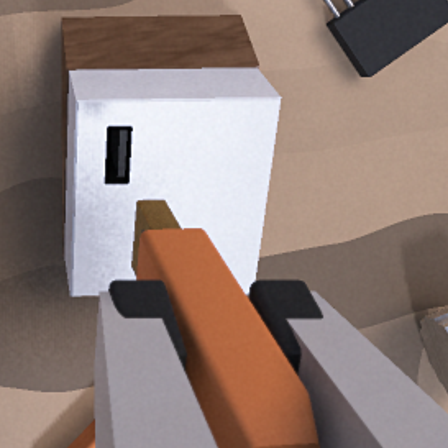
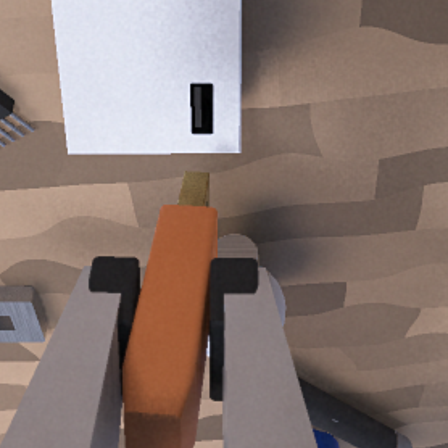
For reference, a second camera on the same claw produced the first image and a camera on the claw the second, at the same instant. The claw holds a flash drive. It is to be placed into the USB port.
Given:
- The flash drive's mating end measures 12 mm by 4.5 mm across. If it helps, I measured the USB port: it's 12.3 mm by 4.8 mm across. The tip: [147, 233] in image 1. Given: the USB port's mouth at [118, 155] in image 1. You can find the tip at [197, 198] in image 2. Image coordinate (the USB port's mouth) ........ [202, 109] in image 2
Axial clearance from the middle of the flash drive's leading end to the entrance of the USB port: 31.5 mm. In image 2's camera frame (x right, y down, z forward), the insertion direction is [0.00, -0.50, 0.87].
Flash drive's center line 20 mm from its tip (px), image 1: [183, 304]
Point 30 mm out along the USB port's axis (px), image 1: [142, 235]
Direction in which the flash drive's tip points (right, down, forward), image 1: [-0.09, -0.43, 0.90]
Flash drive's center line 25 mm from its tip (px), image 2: [180, 292]
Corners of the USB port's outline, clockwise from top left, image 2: [189, 83], [213, 82], [213, 134], [191, 134]
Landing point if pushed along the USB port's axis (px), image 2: [199, 114]
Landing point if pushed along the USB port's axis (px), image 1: [121, 149]

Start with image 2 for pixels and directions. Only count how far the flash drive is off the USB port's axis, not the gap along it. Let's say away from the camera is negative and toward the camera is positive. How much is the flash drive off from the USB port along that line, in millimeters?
-1.3 mm

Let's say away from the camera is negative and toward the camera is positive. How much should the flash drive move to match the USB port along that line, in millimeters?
+1.3 mm

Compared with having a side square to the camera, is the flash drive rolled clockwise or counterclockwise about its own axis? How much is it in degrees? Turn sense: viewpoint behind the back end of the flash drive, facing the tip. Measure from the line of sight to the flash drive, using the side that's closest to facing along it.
8° counterclockwise

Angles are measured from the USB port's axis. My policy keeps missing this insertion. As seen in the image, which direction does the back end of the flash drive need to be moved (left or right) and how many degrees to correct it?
Right, 5 degrees

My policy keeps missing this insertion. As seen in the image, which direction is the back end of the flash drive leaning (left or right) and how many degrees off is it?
Left, 5 degrees

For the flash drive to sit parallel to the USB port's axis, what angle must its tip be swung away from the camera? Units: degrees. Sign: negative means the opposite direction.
1

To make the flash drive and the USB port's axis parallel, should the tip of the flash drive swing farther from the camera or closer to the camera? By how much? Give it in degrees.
1° farther
